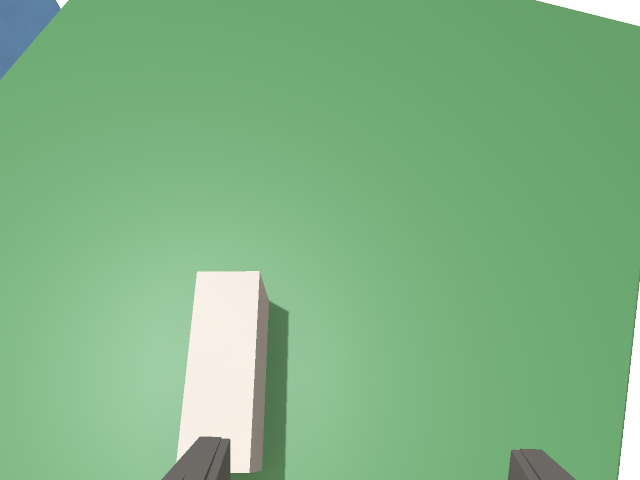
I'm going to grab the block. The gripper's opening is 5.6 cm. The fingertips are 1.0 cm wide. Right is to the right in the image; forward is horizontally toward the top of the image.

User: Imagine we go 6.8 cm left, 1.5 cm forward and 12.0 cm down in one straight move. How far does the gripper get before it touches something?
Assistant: All the way
